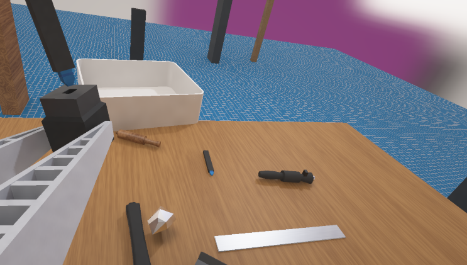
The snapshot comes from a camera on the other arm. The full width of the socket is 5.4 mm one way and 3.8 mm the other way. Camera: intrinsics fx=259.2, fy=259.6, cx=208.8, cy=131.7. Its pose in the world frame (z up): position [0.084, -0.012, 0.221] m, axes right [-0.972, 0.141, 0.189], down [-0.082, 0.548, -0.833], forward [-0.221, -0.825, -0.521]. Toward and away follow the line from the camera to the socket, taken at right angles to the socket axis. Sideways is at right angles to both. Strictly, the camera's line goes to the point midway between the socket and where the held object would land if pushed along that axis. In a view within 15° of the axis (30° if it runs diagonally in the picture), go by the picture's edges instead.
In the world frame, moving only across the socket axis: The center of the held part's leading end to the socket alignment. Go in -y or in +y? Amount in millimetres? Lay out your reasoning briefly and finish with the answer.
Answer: Move right ≈ -0.7 mm, along [-0.92, -0.37, 0.16]
Move away from the camera ≈ -1.0 mm, along [0.35, -0.93, -0.15]
y: -0.7 × -0.37 + -1.0 × -0.93 = 1.2 mm
Final answer: 1.2 mm +y
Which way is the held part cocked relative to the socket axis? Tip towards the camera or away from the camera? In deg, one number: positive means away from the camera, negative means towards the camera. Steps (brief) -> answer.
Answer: If it were straight, the held part would be seen about 74° from end-on
It's seen about 77° from end-on
Its rear end leans 77 - 74 = 3° away from the camera, so its tip points towards the camera
Final answer: -3
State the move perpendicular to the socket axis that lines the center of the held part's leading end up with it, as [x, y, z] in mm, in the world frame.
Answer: [0.3, 1.2, 0.0]
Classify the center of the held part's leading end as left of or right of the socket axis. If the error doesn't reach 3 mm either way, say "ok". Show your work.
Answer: Tip at (70,85), socket at (69,91)
Gap along the axis ≈ 2.0 mm
Pushed straight in, it lands at (71,90)
Its miss has a component of 2.0 px right
Scale that way ≈ 2.68 px/mm
Offset = 2.0 / 2.68 = 0.7 mm
Final answer: ok
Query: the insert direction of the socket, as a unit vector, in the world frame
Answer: [-0.20, 0.08, -0.98]
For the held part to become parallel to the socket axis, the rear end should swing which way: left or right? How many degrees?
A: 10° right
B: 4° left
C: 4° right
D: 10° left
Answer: C
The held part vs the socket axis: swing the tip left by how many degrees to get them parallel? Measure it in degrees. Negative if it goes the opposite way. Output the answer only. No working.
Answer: 4
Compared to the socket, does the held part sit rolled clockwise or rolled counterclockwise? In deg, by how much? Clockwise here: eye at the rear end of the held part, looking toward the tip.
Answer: Can't tell exactly from this view: somewhere between 58° clockwise and 21° clockwise. I'd look again from closer, or from another side.
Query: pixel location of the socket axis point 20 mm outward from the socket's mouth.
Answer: (54,40)
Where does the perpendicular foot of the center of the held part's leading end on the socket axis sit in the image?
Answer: (68,86)
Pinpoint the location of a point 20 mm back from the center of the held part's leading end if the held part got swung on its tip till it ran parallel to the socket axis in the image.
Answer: (55,34)
